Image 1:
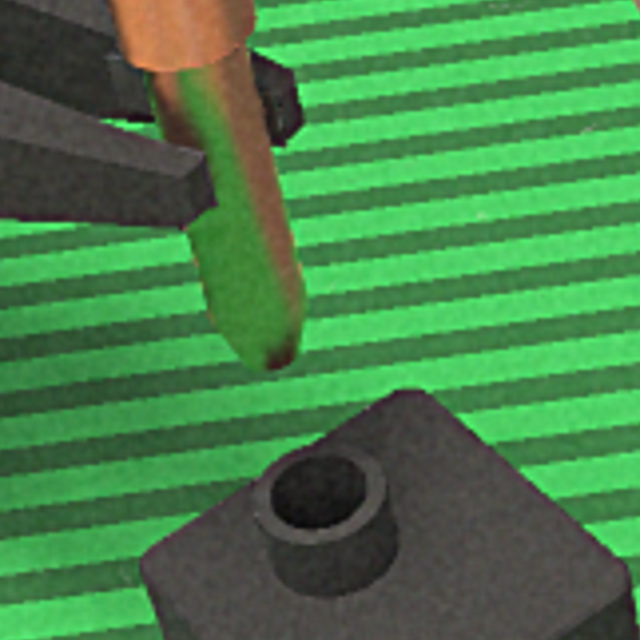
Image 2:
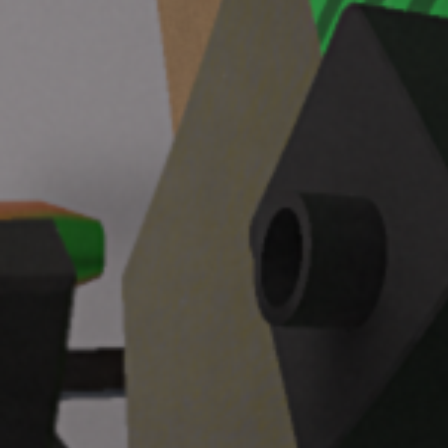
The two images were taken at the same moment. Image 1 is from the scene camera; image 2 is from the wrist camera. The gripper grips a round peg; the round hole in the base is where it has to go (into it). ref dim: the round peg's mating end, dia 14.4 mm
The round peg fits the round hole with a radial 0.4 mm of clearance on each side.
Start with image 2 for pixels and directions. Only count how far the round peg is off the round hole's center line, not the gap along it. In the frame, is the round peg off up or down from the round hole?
down
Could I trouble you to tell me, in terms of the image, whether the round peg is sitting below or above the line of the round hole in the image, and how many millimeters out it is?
Below, 1 mm
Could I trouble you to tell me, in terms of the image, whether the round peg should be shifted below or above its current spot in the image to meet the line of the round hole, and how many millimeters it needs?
Above, 1 mm
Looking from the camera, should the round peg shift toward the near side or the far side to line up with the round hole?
Far side
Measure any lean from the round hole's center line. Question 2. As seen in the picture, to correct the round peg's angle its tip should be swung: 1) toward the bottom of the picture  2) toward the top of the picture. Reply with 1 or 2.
1
